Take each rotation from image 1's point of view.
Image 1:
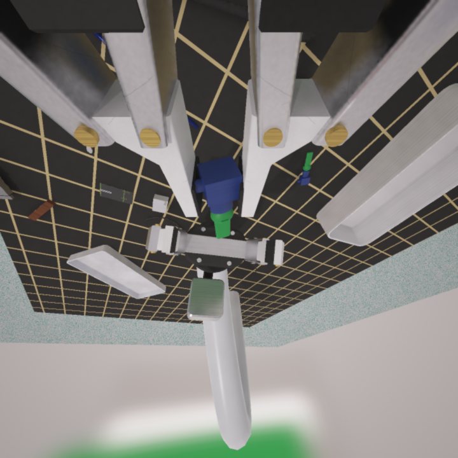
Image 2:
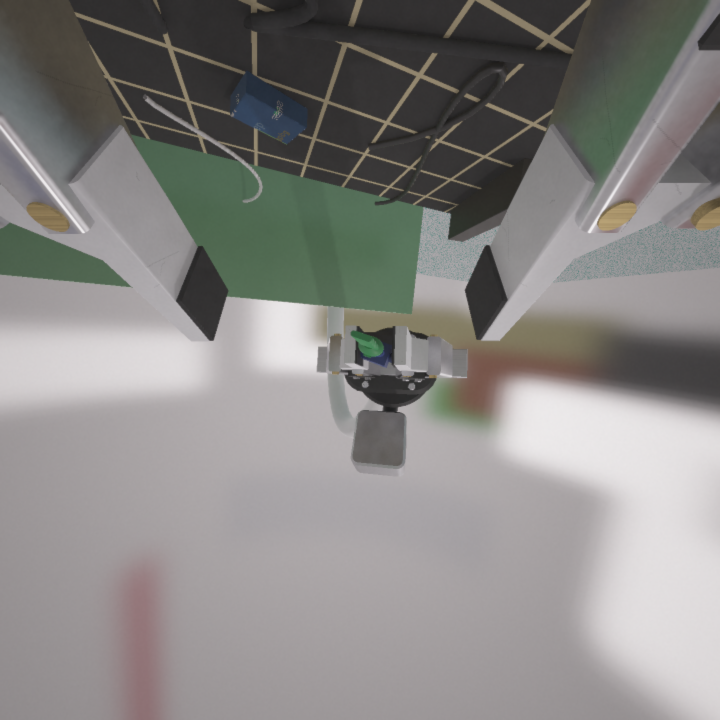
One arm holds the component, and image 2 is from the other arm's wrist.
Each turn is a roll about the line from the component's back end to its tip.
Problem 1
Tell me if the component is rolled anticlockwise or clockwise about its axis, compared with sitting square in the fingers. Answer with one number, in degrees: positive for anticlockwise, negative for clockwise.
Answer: 19
